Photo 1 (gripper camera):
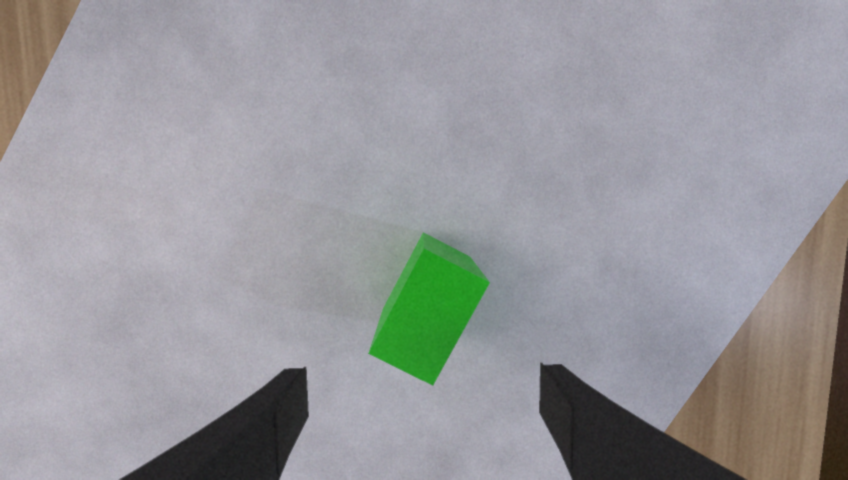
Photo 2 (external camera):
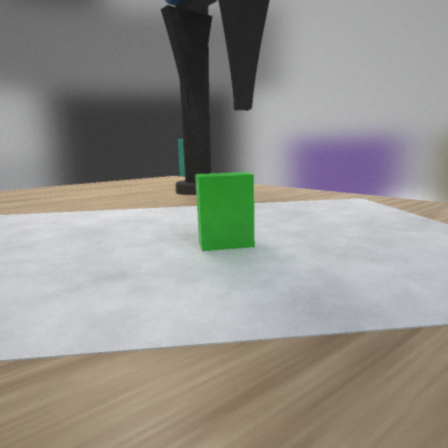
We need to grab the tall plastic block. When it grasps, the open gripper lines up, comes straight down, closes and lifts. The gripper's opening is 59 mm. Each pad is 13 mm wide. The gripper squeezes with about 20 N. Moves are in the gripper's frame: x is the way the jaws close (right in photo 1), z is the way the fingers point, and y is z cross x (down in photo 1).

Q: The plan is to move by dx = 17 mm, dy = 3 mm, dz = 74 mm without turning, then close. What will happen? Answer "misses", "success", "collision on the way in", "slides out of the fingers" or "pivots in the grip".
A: collision on the way in
